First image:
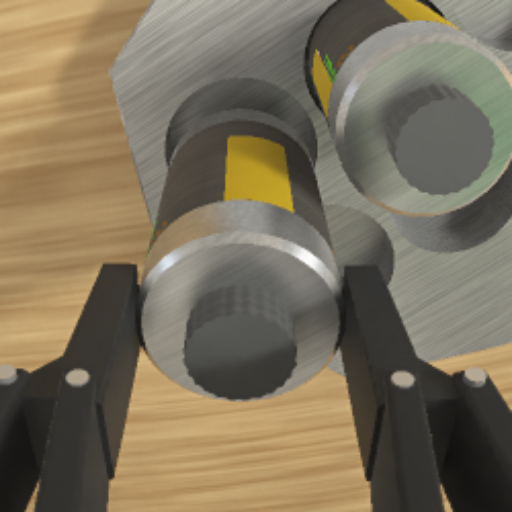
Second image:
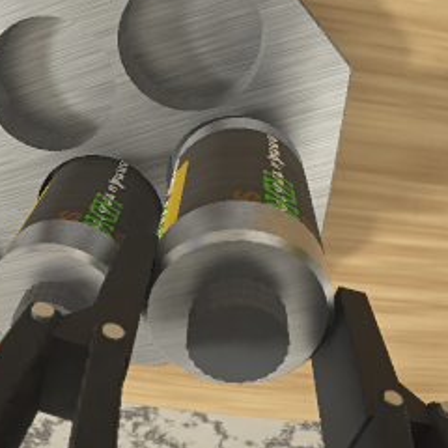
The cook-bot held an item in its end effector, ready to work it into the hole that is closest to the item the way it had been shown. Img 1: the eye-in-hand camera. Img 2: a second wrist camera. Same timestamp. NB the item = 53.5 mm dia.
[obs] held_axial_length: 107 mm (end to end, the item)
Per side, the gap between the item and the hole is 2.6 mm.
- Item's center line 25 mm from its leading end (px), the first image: (241, 205)
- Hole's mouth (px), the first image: (241, 151)
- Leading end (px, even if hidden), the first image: (241, 175)
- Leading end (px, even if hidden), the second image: (238, 178)
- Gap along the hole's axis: 9.6 mm
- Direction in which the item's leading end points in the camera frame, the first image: [0.00, -0.36, 0.93]
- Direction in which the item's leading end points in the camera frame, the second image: [0.00, -0.36, 0.93]
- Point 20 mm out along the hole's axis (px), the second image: (234, 201)
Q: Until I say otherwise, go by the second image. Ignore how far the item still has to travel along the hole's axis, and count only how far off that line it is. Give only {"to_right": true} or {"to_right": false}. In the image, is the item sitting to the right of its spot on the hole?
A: {"to_right": true}
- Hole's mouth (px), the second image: (234, 181)
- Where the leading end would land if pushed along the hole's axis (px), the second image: (238, 169)
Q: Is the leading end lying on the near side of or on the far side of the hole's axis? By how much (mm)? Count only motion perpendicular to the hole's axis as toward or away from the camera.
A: 5.6 mm to the near side
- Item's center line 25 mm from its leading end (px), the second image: (238, 205)
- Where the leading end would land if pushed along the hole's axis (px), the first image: (241, 165)
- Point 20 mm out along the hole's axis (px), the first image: (241, 172)
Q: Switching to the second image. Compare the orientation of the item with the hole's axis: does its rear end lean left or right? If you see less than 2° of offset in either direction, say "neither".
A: neither
